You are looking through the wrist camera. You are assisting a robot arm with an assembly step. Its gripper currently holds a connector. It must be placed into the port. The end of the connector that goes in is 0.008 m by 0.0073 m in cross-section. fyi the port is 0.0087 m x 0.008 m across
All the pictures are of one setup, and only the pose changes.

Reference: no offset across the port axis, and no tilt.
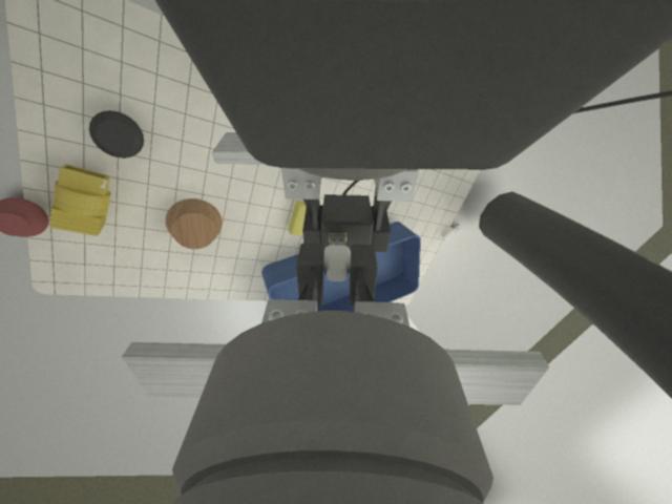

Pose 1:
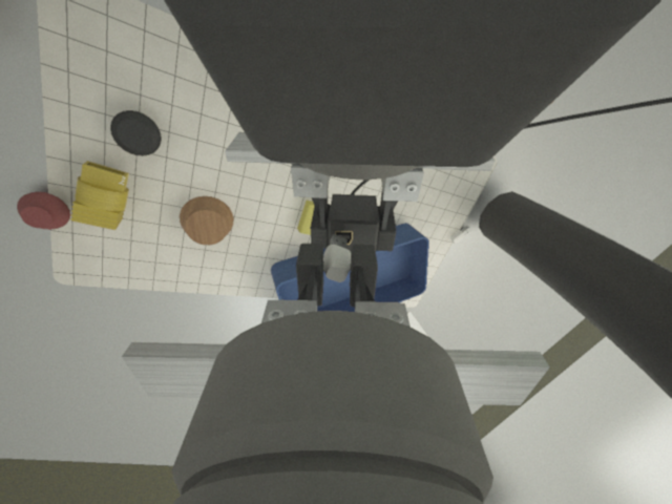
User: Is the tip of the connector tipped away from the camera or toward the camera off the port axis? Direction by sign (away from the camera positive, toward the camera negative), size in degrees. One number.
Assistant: +3

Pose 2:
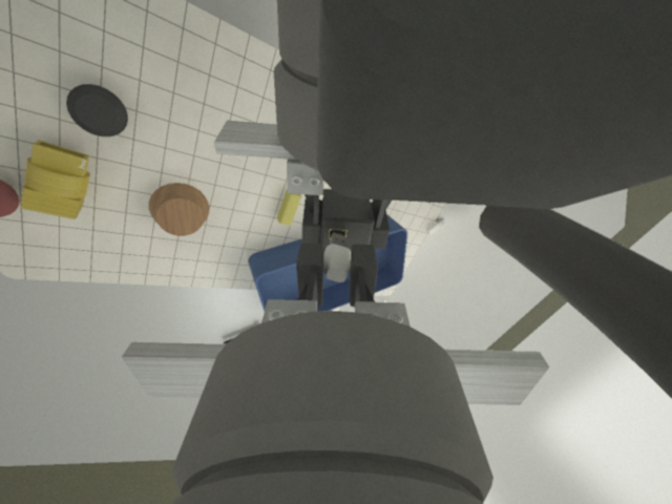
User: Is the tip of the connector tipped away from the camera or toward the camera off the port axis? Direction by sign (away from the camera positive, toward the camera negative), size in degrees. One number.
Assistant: +3
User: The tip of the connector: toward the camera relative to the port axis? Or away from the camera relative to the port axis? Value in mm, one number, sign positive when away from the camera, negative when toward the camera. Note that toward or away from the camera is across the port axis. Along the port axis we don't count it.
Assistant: +2

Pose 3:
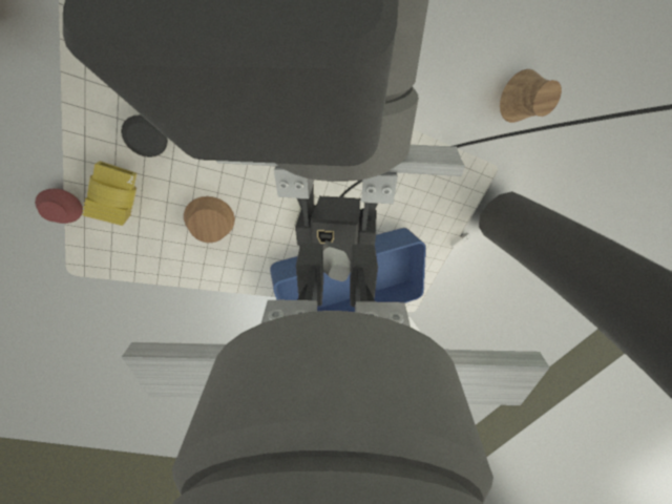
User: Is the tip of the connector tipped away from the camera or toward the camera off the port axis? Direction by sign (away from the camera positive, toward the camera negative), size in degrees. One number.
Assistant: +15
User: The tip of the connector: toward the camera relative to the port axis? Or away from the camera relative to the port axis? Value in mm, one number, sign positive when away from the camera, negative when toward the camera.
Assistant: -2

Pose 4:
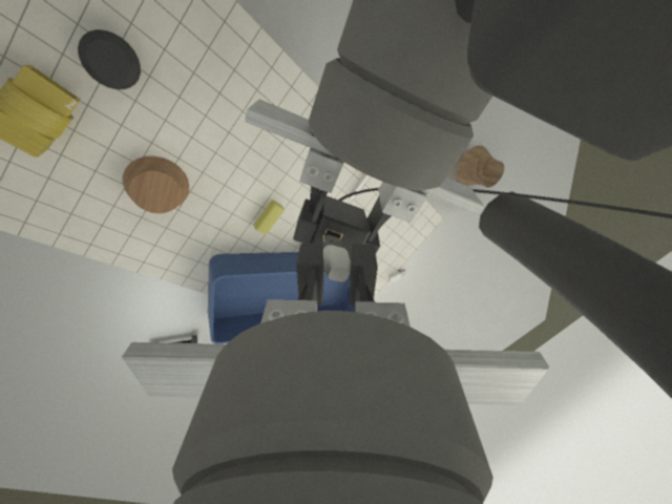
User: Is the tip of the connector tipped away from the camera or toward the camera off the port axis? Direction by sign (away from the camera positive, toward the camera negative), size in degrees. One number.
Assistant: -3
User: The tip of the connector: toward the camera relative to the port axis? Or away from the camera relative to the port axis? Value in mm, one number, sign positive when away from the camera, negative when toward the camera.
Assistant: +1

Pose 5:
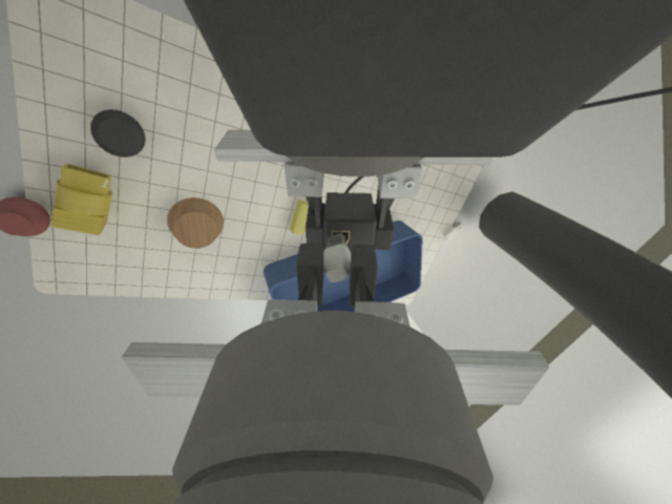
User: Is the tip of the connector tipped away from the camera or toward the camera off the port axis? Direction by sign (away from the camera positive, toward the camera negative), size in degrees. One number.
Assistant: 0
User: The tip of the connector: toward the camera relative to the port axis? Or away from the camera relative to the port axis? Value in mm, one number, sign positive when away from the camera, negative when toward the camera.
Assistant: +1

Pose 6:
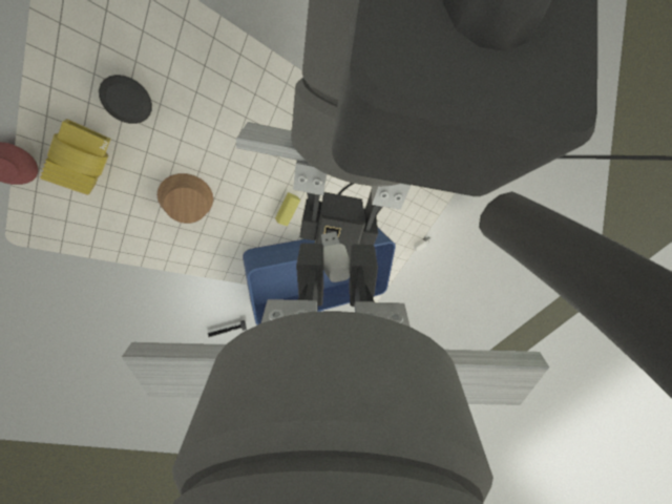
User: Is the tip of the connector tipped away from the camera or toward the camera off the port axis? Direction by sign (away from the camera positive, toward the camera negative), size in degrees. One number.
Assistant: -2
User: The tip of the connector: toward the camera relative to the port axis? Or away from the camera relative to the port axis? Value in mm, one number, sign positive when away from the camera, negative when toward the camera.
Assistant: -9

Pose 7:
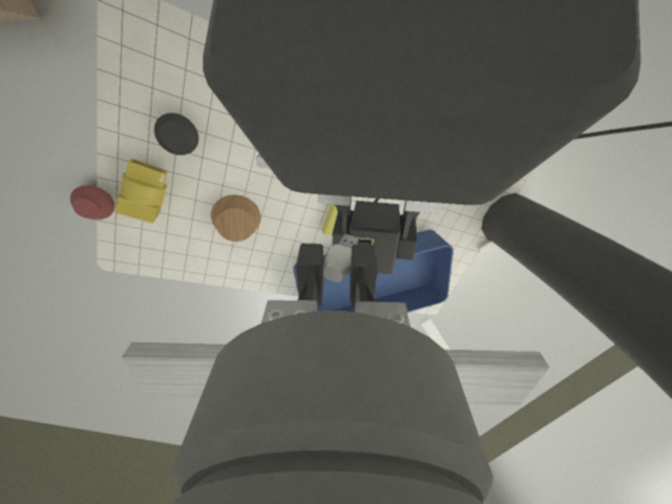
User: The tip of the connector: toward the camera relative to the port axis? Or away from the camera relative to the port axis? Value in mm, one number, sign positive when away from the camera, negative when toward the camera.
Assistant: -6
